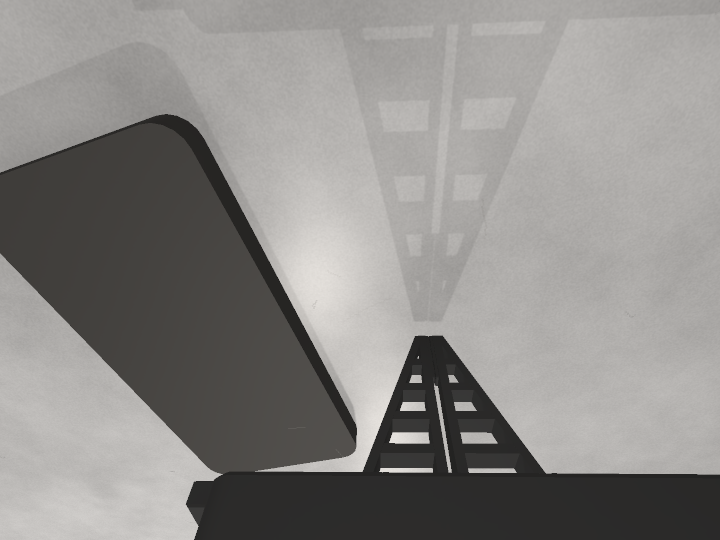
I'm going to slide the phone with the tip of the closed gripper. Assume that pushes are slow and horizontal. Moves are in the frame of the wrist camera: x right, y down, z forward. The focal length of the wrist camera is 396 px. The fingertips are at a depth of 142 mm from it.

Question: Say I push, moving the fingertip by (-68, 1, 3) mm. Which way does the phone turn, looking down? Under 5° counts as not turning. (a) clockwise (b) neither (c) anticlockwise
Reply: b

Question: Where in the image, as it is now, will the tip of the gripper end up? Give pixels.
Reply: (240, 342)

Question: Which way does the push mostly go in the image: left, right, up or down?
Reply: left

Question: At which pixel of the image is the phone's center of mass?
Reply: (206, 346)

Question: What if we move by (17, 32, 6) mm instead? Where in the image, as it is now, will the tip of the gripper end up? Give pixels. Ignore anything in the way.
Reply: (471, 422)

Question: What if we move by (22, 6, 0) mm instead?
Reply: (490, 355)

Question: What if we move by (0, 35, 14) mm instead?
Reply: (422, 423)

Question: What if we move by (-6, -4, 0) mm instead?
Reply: (411, 329)
